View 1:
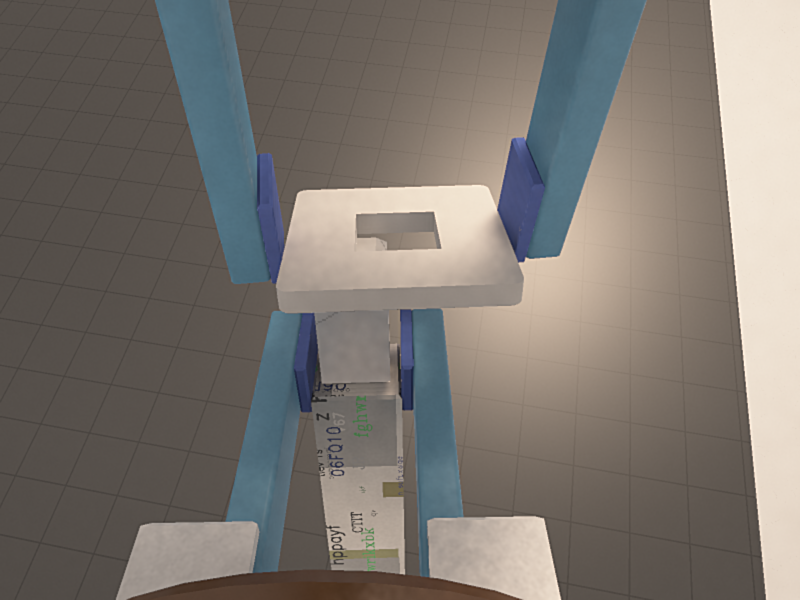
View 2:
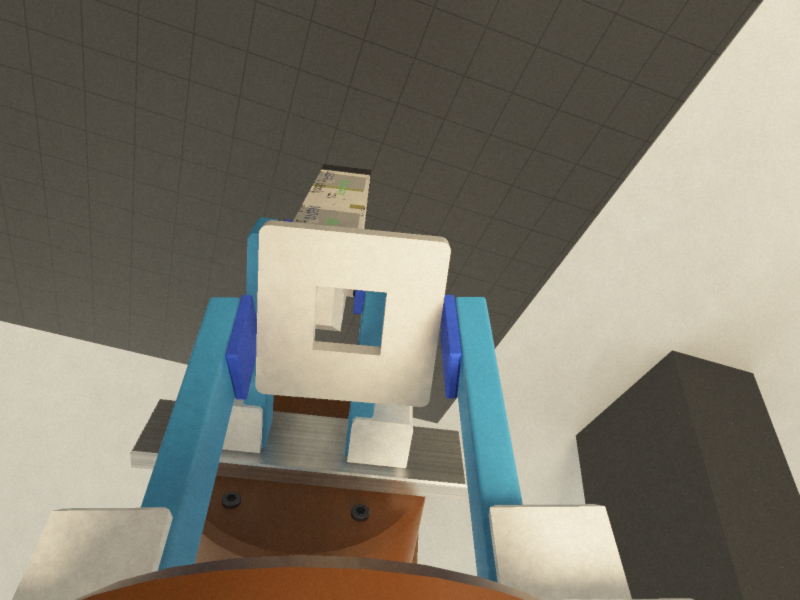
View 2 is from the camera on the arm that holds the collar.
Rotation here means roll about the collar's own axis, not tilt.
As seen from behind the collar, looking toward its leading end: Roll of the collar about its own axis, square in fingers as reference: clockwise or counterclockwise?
Clockwise
